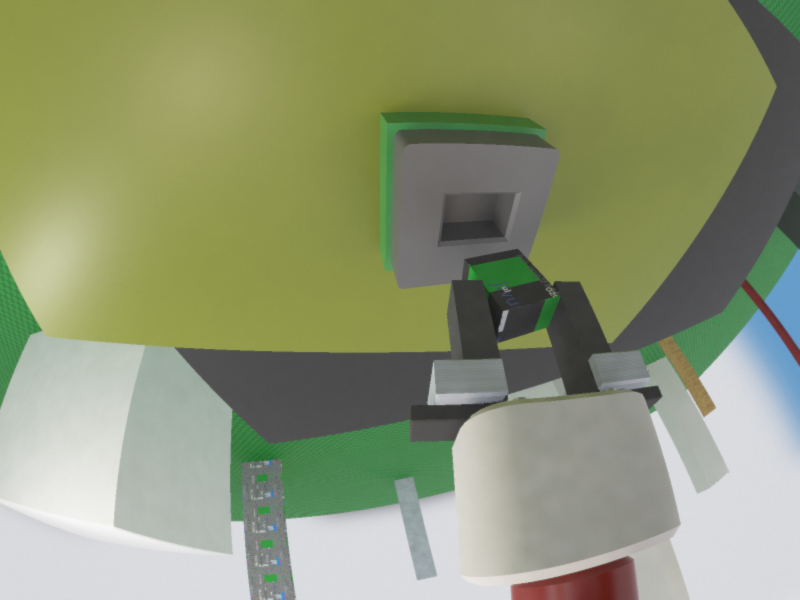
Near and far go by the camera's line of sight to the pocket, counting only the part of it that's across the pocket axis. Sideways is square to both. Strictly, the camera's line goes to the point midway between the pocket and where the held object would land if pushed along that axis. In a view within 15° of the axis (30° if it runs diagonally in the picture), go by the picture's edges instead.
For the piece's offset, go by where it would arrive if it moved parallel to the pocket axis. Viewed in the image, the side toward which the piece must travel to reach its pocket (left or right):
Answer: Right
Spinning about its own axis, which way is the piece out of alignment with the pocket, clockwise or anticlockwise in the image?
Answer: It's out anticlockwise.
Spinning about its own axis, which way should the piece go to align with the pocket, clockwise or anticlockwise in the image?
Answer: It should go clockwise.
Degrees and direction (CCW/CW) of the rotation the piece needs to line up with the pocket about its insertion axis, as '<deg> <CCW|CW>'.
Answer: 2.1 CW
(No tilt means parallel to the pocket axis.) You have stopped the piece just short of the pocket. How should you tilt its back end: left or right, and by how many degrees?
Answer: Left, 6.8°
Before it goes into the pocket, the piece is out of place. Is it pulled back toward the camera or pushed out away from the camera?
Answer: Pushed out
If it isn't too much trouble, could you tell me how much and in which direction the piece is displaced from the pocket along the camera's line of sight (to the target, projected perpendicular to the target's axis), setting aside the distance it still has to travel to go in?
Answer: 15.4 mm away from the camera
